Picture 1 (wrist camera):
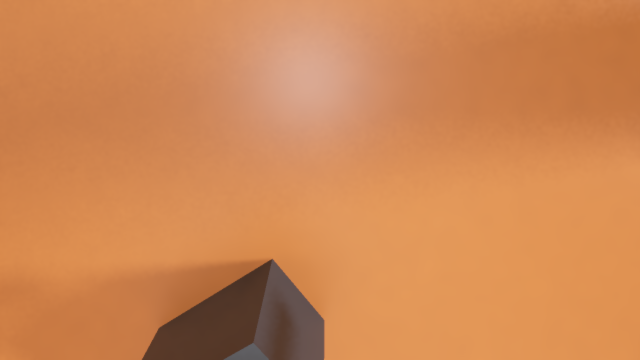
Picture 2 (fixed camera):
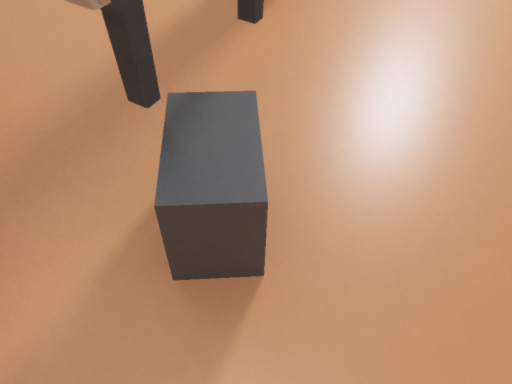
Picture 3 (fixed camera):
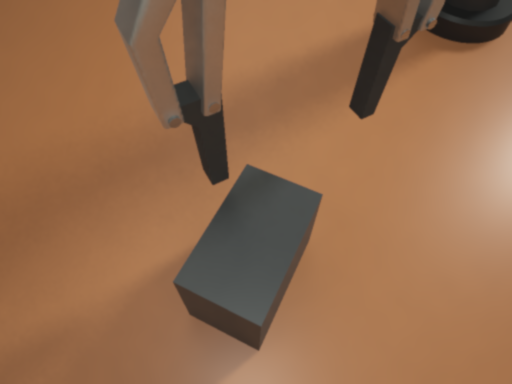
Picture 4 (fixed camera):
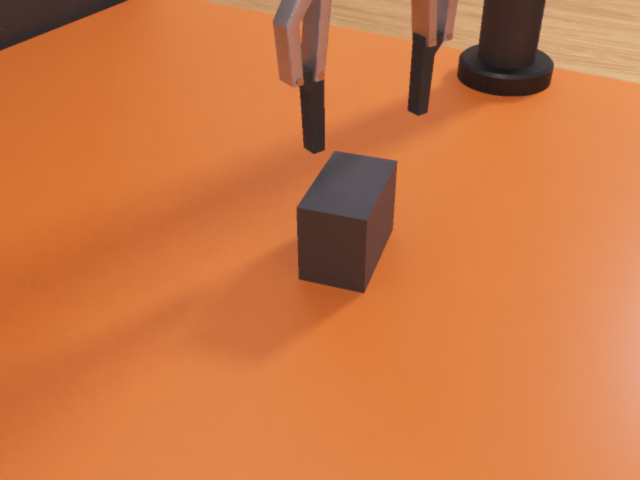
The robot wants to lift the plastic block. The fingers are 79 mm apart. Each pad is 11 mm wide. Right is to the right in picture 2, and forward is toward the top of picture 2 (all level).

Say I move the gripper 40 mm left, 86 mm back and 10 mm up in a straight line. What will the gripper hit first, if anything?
Nothing
